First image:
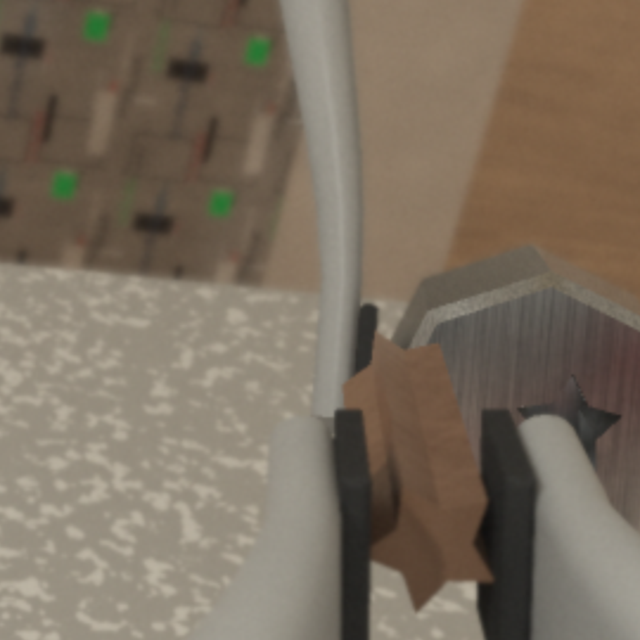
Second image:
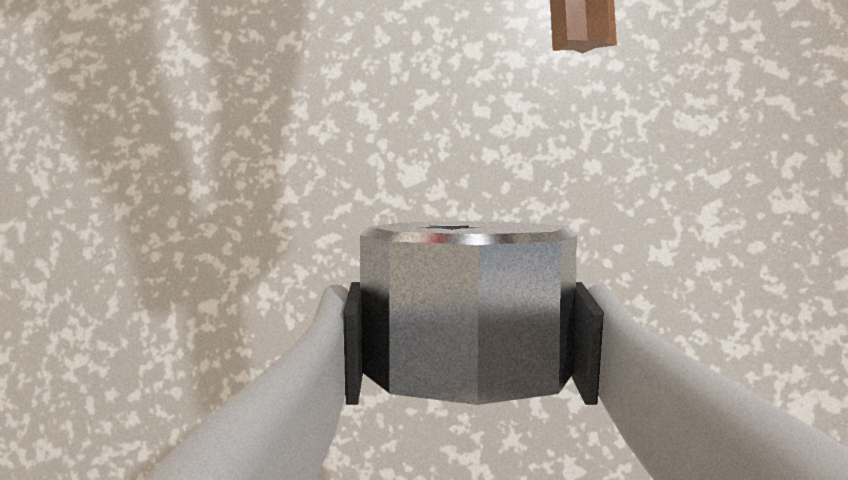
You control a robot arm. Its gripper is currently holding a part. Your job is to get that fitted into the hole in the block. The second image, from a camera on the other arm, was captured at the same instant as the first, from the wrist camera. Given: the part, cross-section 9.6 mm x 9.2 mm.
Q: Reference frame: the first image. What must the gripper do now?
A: Tilt the part's tail end 3 degrees left and 5 degrees up in the image, pivoting on its tip. Turn it 28 degrees clockwise, as seen from its tail end. Move the part 19.0 mm right and 11.4 mm down in the image. Then slide it straight in.
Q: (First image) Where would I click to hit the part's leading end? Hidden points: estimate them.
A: x=397, y=378
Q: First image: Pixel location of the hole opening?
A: x=568, y=428
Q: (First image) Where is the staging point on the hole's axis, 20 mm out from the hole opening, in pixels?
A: x=591, y=477
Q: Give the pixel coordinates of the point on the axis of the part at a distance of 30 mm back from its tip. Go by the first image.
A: x=421, y=497
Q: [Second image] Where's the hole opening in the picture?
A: x=450, y=227
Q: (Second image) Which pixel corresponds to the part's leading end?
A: x=585, y=45
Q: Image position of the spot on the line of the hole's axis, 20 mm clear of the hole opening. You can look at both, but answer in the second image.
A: x=450, y=106
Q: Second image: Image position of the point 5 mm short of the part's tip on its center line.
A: x=583, y=12
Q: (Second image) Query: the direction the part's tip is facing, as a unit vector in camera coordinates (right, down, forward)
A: [0.05, 1.00, -0.02]
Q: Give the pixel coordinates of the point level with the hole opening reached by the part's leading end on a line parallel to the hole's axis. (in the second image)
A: x=582, y=231
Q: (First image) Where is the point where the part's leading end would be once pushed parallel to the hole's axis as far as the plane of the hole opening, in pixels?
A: x=393, y=324
